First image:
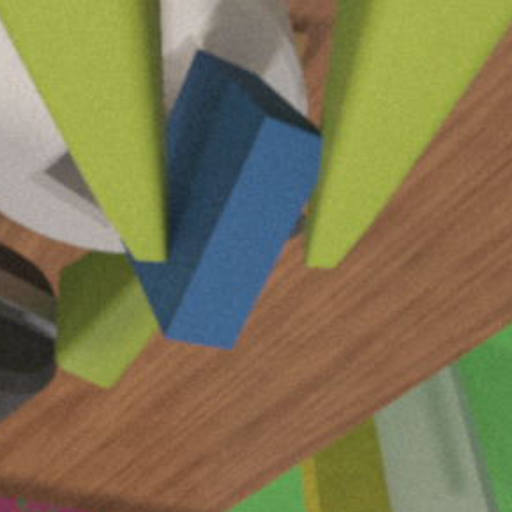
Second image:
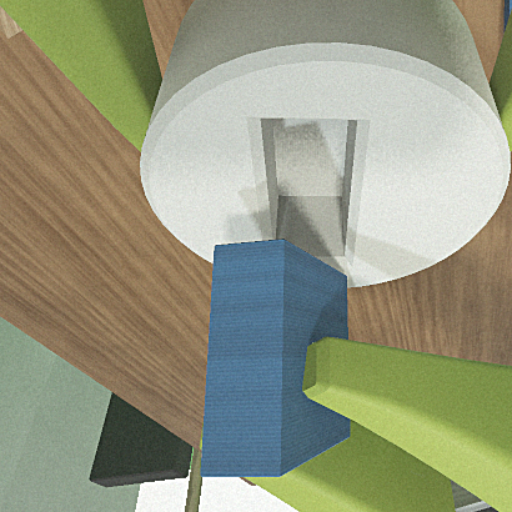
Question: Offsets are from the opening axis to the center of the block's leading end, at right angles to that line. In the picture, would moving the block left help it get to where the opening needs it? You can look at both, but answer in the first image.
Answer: Yes
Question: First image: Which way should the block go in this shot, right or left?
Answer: It should go left.
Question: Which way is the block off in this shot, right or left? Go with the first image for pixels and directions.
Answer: It's off to the right.
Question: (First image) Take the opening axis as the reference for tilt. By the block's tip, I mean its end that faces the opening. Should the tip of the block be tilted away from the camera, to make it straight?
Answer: No
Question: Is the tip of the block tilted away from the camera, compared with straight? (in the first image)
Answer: Yes
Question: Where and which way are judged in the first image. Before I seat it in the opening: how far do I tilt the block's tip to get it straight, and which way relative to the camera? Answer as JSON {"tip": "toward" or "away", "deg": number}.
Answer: {"tip": "toward", "deg": 16}
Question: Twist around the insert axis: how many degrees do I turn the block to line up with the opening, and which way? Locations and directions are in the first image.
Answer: 19°, clockwise
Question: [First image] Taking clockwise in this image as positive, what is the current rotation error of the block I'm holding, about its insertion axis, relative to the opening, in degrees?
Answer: -19°
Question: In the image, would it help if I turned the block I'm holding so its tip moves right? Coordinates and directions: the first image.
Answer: Yes
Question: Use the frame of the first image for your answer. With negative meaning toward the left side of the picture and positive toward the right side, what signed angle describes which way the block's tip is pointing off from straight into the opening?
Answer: -14°
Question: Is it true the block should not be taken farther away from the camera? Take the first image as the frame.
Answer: No
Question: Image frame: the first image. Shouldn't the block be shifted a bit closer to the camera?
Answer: No
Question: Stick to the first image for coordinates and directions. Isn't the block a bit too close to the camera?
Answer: Yes
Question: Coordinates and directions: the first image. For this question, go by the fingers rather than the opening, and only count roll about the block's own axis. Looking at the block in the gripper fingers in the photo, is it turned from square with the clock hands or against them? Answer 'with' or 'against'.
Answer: with
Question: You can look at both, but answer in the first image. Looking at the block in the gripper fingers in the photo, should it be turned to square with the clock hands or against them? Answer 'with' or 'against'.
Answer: against
